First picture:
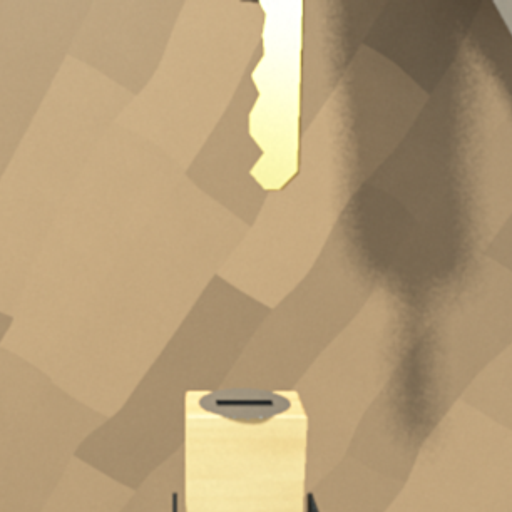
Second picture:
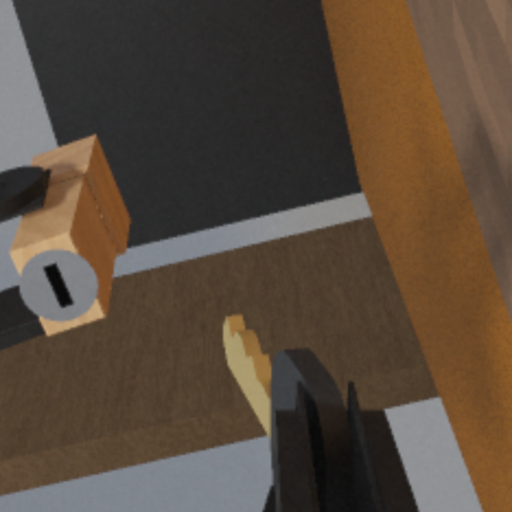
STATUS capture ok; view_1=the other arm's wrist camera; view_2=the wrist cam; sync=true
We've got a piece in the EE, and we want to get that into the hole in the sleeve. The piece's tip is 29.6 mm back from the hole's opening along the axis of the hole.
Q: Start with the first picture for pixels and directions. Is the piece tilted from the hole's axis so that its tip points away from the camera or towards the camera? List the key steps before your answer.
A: If it were straight, the piece would be seen about 84° from end-on
It's seen about 95° from end-on
Its back end leans 95 - 84 = 11° away from the camera, so its tip points towards the camera
Final answer: towards
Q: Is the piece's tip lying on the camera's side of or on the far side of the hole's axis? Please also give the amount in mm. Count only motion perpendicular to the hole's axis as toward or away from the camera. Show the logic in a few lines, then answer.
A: The first picture: tip at [273, 189], hole at [244, 402]
The second picture: tip at [230, 332], hole at [58, 285]
Let g be the gap along the axis, d the offset away from the first picture's camera, and s the offset to the right in the first picture
s ≈ 3.8 mm
In the first picture it looks 38.1 mm out along the axis: 0.95 g + 0.32 d = 38.1
In the second picture it looks 29.1 mm across the axis (right is positive): 0.87 d + 0.5 s = 29.1
Solving: g = 29.6 mm, d = 31.3 mm
Final answer: far side, 31.3 mm
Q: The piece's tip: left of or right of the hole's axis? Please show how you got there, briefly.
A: Tip at [273, 189], hole at [244, 402]
Gap along the axis ≈ 29.6 mm
Pushed straight in, it lands at [268, 349]
Its miss has a component of 22.1 px right
Scale that way ≈ 5.78 px/mm
Offset = 22.1 / 5.78 = 3.8 mm
Final answer: right
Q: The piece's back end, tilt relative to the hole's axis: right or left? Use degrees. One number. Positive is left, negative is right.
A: 1
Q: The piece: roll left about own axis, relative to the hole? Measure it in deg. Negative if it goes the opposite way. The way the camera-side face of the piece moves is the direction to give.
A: 19
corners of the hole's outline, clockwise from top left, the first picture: [215, 400], [271, 400], [273, 405], [216, 405]
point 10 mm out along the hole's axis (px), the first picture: [246, 341]
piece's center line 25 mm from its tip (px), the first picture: [276, 42]
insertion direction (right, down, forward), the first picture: [0.00, 0.94, 0.34]
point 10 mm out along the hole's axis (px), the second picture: [53, 307]
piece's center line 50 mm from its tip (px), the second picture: [318, 475]
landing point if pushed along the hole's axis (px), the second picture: [225, 264]
